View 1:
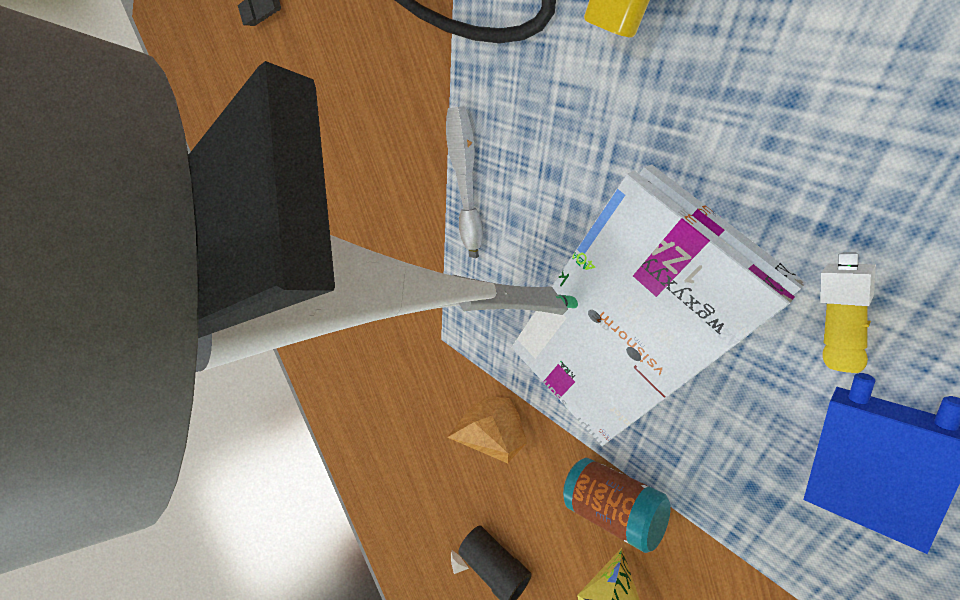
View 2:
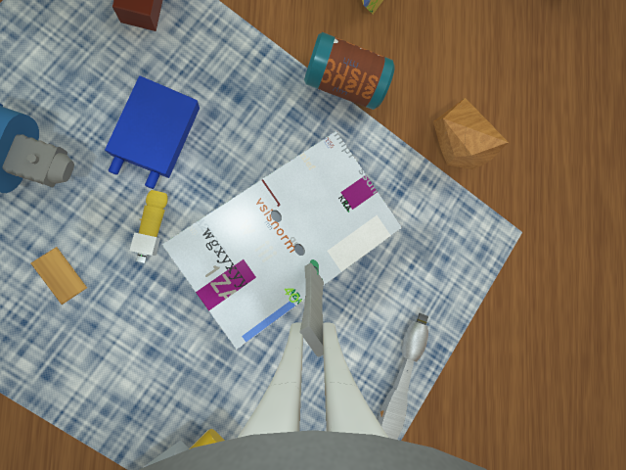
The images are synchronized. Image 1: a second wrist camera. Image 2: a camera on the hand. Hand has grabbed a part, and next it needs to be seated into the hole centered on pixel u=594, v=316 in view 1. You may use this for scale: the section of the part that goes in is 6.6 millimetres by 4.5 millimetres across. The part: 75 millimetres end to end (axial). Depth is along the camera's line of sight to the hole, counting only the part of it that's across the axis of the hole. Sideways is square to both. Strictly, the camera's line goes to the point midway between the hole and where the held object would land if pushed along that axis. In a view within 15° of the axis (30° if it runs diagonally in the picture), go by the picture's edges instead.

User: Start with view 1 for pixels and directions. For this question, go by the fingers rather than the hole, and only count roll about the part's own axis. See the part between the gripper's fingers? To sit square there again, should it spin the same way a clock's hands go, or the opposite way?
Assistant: It should spin the same way as a clock's hands, by 31°.

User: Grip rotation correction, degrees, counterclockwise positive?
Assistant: -31°

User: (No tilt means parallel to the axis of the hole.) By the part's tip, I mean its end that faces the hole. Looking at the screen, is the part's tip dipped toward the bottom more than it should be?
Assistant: Yes

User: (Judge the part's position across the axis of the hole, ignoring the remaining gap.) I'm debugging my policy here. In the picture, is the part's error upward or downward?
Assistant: Upward

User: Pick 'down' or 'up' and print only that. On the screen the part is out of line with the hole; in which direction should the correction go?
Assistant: down

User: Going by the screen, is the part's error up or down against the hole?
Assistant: The error is up on the screen.

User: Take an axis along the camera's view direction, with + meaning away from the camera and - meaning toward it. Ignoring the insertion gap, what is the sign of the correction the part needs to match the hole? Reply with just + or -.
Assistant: -

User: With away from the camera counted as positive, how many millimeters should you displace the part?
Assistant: -4.5 mm

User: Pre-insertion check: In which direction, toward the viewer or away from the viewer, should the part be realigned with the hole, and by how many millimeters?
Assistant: Toward the viewer, 4.5 mm

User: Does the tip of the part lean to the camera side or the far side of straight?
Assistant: It leans to the far side, by 18°.
